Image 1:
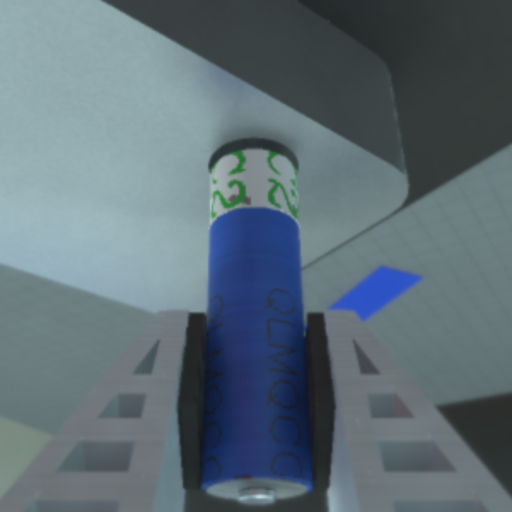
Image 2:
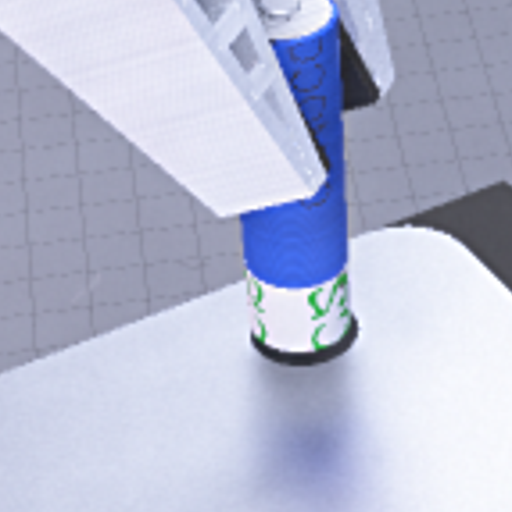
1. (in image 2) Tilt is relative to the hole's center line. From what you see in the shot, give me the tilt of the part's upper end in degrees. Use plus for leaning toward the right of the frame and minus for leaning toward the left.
2°
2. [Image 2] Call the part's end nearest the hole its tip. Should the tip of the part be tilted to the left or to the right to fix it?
The tip should be tilted to the right.
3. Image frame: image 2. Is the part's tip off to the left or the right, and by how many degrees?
The left, 2°
